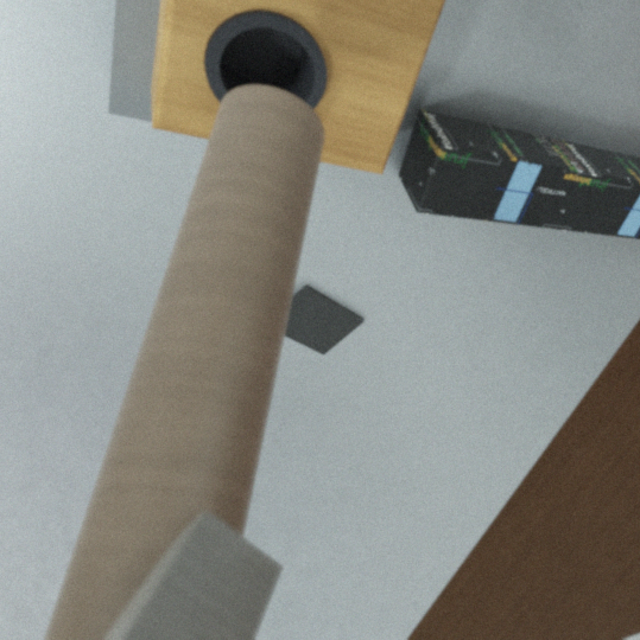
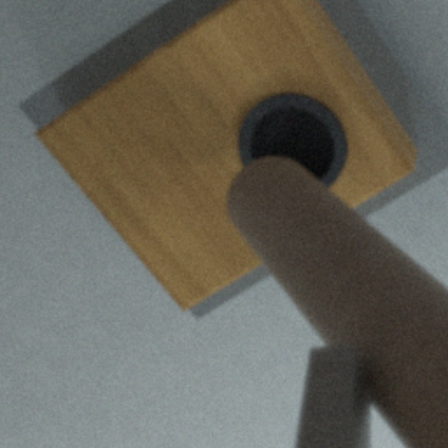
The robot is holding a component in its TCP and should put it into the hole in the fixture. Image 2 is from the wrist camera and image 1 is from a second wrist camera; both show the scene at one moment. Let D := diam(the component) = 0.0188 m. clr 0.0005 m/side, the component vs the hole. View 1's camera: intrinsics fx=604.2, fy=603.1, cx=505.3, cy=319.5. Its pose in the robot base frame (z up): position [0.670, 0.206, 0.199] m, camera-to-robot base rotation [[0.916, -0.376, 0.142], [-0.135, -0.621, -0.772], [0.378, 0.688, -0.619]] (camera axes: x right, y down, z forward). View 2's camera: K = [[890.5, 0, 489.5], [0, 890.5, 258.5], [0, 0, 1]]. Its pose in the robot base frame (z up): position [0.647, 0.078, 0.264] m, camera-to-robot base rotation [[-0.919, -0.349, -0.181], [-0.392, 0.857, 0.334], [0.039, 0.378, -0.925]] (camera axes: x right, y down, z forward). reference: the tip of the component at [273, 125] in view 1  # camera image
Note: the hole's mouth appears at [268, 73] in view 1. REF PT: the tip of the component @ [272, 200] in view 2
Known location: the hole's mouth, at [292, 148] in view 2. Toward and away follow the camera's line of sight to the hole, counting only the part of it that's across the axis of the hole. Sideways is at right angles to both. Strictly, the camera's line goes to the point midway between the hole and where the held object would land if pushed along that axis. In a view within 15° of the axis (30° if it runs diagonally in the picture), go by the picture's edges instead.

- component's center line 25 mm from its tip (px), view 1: [245, 232]
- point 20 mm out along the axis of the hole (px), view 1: [282, 116]
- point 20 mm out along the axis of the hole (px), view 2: [276, 172]
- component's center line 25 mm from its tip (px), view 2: [308, 238]
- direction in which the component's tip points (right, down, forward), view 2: [-0.47, -0.33, 0.82]
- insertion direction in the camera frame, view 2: [-0.04, -0.38, 0.93]
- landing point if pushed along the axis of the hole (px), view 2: [294, 162]
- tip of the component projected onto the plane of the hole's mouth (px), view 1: [255, 62]
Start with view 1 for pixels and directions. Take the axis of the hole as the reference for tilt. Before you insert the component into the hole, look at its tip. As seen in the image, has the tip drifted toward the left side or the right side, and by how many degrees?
The right side, 22 degrees
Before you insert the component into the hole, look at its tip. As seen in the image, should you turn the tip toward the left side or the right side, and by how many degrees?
The left side, 22 degrees
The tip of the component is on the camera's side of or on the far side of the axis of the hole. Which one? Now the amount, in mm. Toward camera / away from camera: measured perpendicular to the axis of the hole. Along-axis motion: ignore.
2.9 mm to the camera's side
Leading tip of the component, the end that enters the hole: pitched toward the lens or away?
Toward the lens
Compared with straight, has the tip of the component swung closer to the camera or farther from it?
closer
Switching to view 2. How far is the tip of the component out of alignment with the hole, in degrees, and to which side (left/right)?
21 degrees, left
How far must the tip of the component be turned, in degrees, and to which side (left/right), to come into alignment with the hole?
21 degrees, right
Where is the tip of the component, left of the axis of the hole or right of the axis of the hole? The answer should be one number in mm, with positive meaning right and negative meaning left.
2.1
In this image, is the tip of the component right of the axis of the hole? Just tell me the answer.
yes
